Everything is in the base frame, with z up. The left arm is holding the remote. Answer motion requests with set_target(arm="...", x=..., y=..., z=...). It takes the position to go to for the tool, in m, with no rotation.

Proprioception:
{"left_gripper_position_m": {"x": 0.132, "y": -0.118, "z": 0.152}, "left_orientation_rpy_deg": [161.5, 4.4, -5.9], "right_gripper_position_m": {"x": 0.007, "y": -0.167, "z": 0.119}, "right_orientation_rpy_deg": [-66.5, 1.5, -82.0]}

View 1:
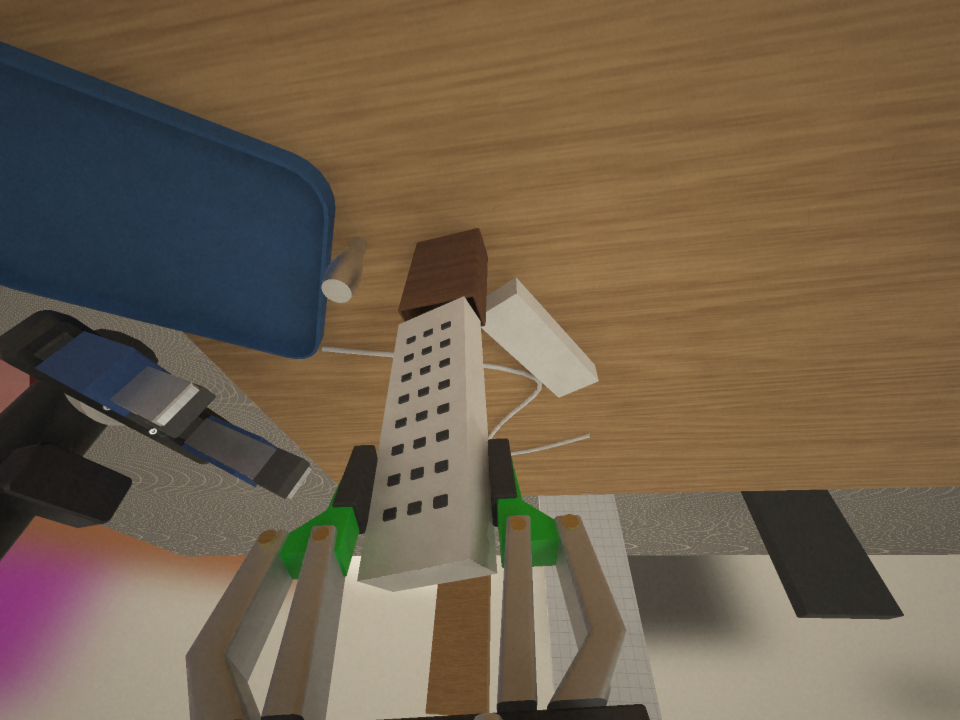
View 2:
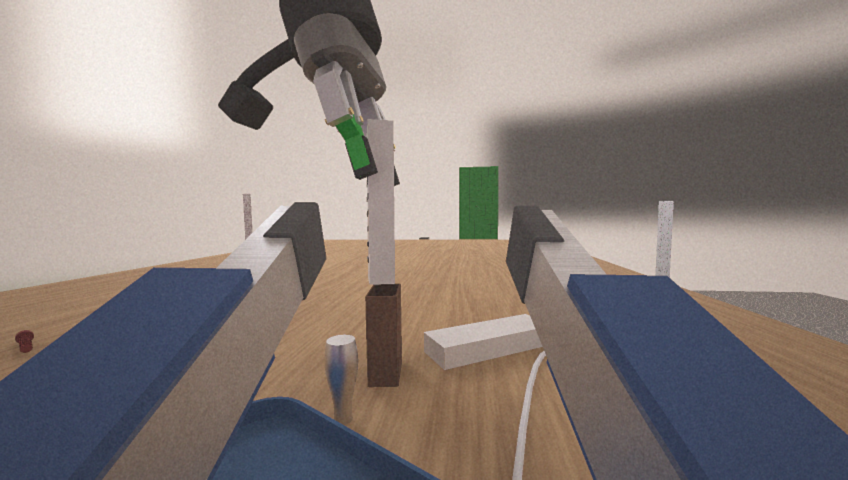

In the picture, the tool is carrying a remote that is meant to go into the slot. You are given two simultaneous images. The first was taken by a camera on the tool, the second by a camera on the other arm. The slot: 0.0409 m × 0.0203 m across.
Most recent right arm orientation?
[-66.5, 1.5, -82.0]
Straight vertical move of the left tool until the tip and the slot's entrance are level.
set_target(arm="left", x=0.132, y=-0.118, z=0.145)
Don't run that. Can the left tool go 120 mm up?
set_target(arm="left", x=0.132, y=-0.118, z=0.272)
